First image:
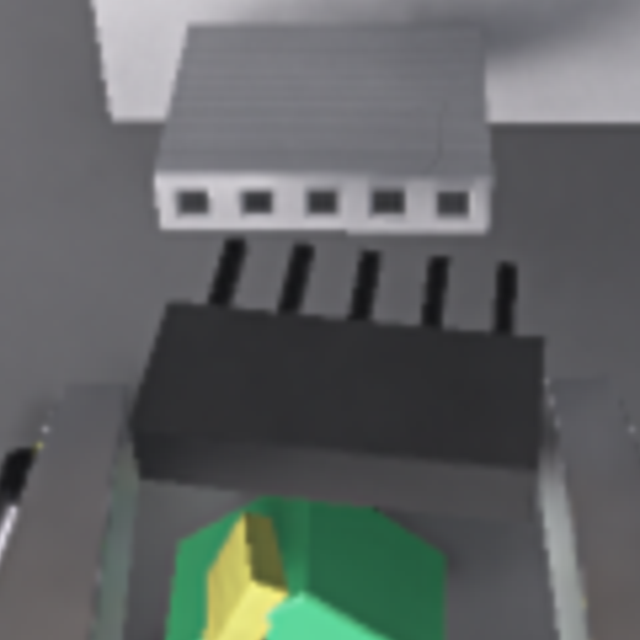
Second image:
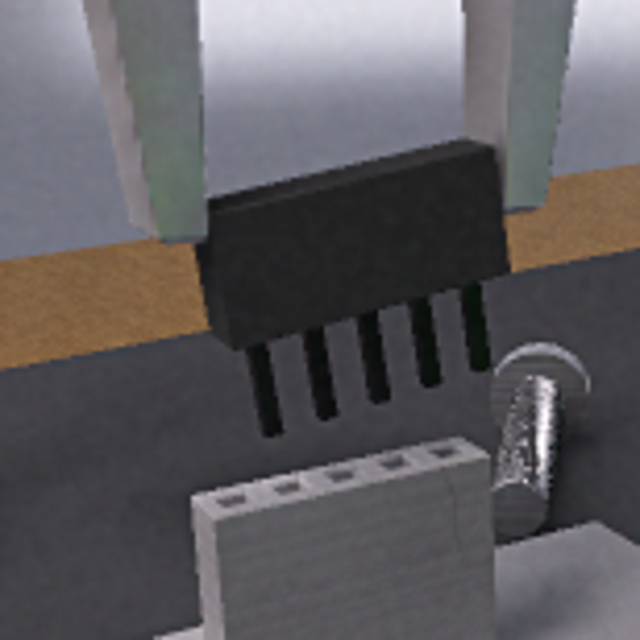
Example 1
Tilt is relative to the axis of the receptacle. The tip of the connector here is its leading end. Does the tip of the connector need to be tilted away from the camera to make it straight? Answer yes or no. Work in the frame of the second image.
no
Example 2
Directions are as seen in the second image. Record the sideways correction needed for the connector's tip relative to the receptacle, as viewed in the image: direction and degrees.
Left, 6°
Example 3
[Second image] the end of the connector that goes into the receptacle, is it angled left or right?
right
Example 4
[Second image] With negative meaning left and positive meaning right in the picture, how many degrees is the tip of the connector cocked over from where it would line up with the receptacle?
6°
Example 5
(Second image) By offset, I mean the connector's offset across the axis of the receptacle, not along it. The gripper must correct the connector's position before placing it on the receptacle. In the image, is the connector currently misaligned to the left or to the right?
To the right
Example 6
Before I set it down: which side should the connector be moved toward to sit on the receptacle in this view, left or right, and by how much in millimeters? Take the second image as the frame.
Left, 5.5 millimeters
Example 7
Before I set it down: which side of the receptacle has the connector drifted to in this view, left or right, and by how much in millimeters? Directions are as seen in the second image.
Right, 5.5 millimeters
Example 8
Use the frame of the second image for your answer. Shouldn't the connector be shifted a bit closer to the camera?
Yes
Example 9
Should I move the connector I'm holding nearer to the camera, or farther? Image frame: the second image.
I should move it nearer.
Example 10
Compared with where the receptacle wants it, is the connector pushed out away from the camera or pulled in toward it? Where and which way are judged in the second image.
Pushed out
